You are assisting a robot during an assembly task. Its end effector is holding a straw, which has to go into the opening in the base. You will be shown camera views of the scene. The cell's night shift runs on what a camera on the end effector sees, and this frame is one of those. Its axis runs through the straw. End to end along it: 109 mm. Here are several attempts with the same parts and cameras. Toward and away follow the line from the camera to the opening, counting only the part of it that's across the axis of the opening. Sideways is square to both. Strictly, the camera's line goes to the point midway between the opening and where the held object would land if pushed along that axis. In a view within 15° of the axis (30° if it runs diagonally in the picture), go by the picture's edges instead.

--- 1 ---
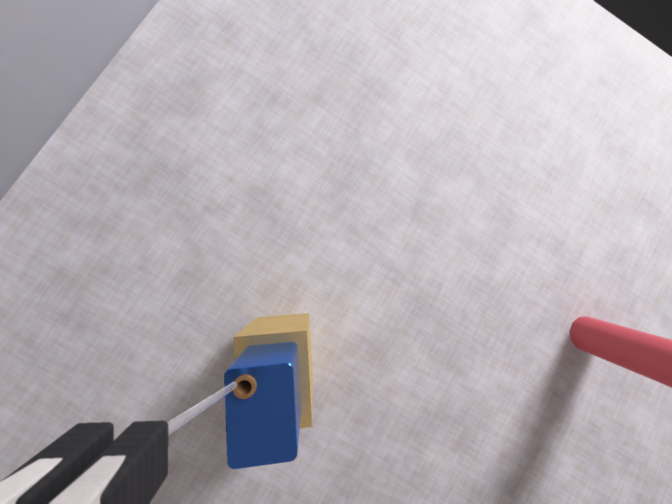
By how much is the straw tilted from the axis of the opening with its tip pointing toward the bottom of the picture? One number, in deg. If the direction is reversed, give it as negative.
14
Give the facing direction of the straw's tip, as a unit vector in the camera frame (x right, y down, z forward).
[-0.07, 0.29, 0.95]

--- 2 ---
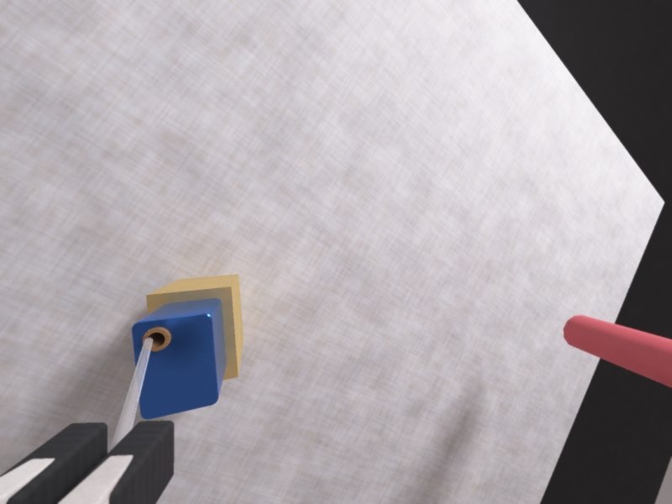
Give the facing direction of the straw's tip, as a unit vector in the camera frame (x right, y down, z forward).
[-0.55, -0.05, 0.84]

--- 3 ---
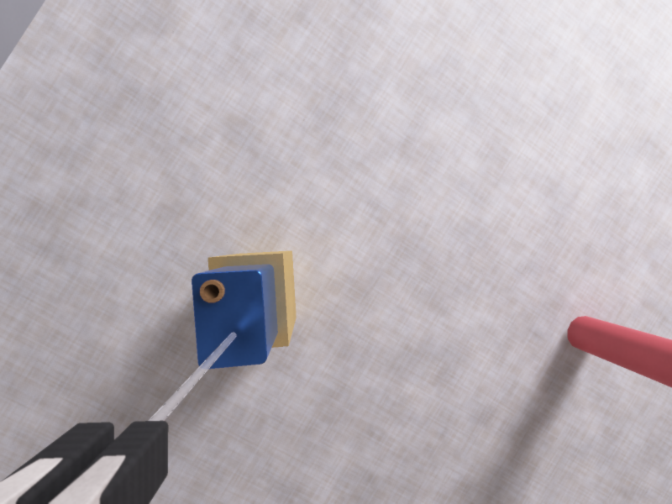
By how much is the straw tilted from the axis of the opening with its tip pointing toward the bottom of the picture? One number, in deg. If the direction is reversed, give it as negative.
0
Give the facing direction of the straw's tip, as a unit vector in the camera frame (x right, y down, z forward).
[-0.09, -0.04, 1.00]

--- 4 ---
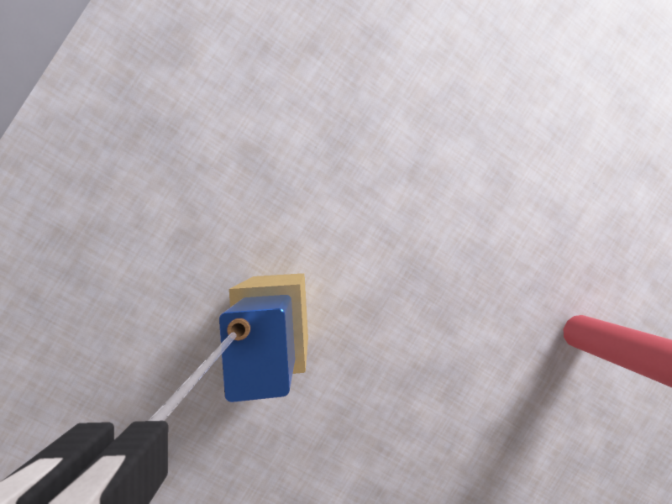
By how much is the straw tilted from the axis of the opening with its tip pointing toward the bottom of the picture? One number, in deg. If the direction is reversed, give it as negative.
0
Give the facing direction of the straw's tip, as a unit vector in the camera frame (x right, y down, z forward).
[-0.09, -0.04, 1.00]

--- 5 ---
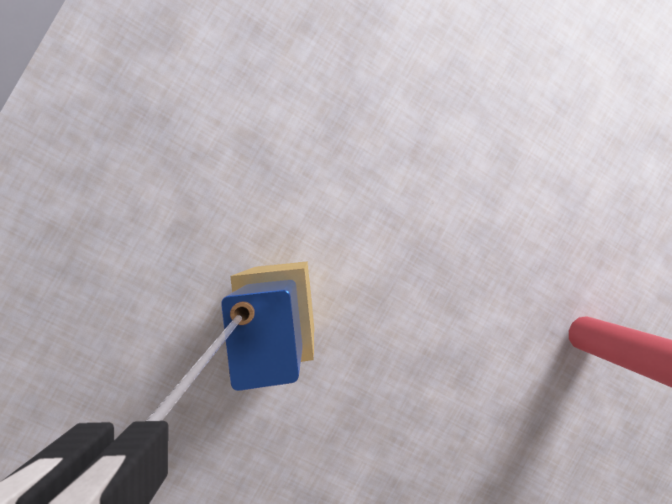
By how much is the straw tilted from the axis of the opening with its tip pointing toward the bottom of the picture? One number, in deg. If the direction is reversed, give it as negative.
-7
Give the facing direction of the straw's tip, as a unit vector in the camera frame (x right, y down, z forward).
[-0.05, -0.16, 0.99]

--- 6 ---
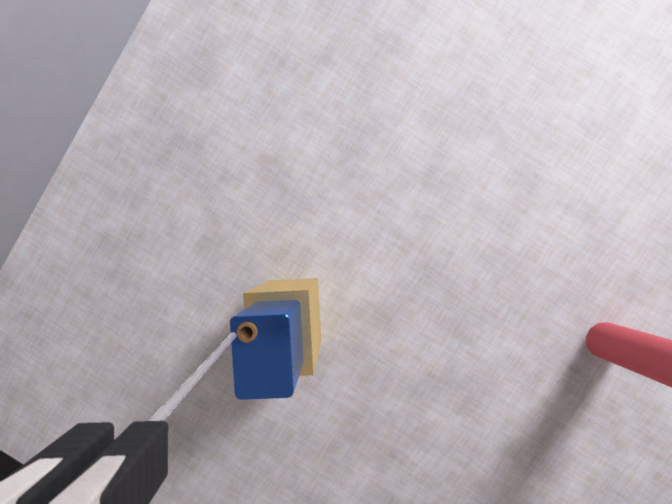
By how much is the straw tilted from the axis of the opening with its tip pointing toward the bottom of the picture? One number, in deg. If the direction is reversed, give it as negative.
0
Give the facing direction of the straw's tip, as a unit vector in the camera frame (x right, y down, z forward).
[-0.09, -0.04, 1.00]

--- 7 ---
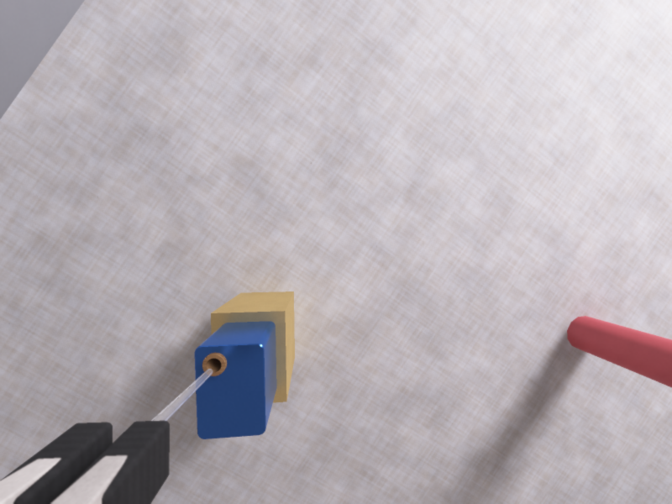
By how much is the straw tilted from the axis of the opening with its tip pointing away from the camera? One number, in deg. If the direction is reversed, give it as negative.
16
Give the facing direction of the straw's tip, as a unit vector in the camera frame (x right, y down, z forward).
[-0.23, 0.20, 0.95]

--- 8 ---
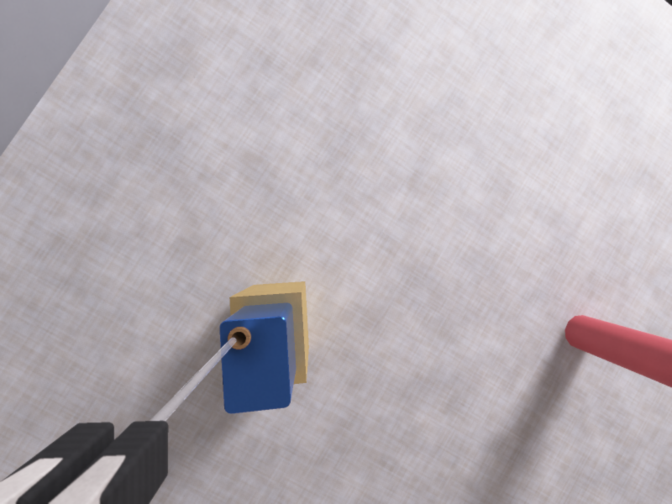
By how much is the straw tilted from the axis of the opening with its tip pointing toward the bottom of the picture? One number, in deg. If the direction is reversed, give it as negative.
0
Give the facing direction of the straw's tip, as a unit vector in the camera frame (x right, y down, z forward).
[-0.09, 0.00, 1.00]
